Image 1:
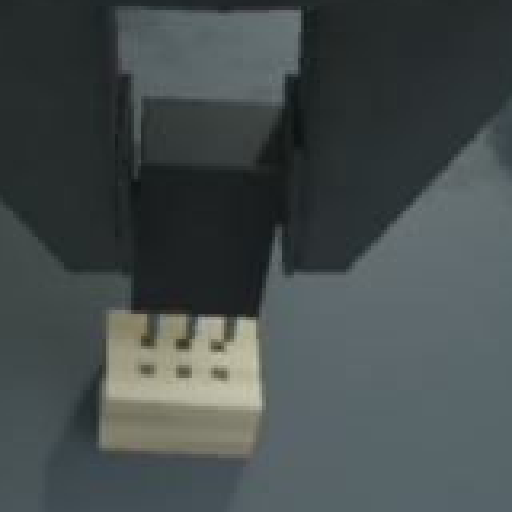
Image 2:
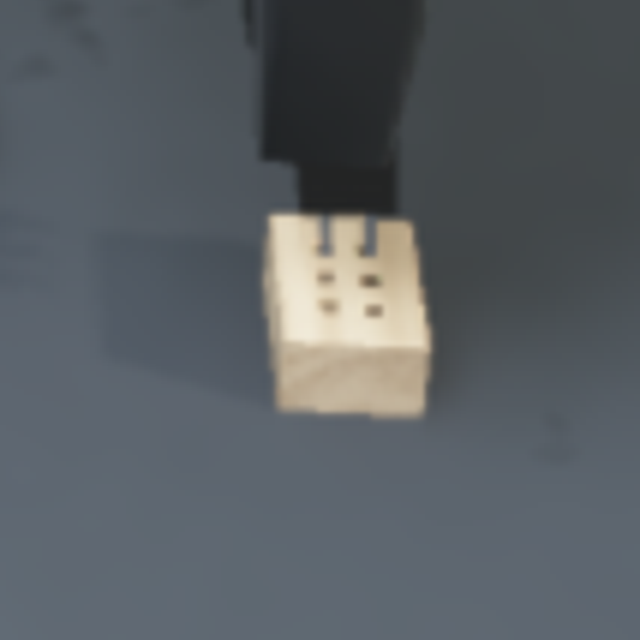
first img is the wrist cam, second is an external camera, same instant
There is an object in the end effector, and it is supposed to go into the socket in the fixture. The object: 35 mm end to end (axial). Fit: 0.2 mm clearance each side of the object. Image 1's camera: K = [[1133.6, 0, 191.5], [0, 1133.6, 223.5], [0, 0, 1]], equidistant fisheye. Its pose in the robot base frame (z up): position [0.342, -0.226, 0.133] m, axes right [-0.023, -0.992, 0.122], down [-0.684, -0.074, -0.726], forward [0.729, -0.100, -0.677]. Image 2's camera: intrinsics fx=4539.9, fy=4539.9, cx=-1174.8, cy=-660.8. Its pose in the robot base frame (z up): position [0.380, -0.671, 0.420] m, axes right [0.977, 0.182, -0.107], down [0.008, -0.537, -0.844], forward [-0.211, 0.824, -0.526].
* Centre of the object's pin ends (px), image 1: [189, 321]
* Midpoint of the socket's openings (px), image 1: [183, 356]
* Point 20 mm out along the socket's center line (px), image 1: [201, 257]
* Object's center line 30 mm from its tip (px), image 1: [210, 163]
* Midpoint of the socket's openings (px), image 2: [348, 278]
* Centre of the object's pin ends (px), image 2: [344, 224]
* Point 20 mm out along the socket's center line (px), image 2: [359, 155]
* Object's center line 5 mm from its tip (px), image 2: [344, 192]
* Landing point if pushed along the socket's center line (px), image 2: [339, 277]
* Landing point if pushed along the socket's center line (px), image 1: [182, 361]

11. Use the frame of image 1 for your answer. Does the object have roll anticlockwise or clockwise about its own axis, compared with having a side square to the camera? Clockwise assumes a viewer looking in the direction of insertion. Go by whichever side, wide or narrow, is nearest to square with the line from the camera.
Anticlockwise

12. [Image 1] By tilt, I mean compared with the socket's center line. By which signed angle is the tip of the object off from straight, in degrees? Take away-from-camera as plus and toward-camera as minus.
+4.9°

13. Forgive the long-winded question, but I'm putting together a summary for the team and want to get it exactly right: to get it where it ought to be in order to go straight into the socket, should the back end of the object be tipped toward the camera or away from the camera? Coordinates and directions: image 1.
Away
